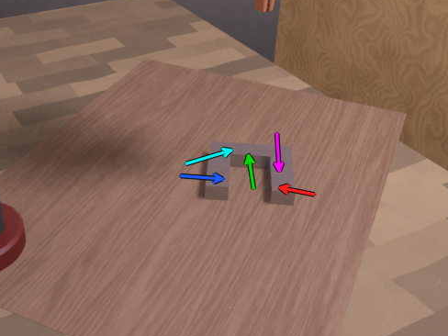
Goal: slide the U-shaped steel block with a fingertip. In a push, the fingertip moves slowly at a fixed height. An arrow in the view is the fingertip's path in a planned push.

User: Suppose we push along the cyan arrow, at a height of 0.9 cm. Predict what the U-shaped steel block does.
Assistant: It slides, and turns clockwise by about 25° (seen from above).
